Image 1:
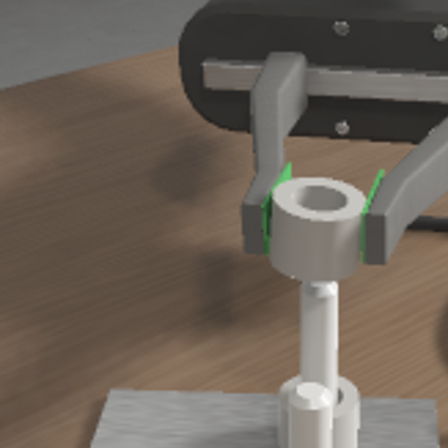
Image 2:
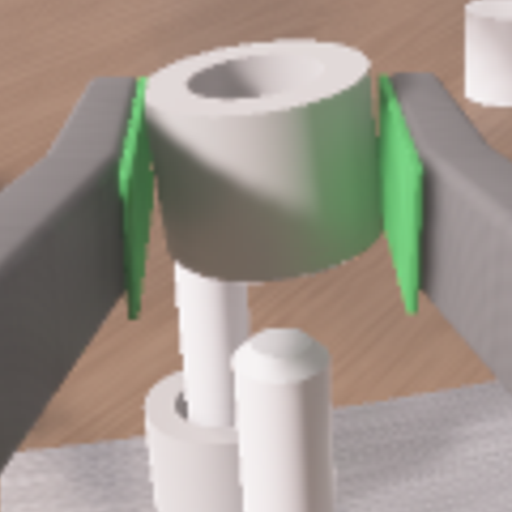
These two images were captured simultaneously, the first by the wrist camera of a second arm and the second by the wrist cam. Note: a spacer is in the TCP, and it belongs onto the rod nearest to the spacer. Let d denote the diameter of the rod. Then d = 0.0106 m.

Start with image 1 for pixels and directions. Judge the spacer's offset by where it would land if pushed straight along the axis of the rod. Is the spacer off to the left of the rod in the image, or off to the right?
It's off to the left.
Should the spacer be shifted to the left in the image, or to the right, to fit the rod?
It should be shifted to the right.
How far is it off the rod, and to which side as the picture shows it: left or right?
2 mm to the left
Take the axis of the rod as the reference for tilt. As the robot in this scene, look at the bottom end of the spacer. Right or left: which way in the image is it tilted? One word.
left
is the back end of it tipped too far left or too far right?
right
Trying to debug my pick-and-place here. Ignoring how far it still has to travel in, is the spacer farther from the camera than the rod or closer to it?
Closer
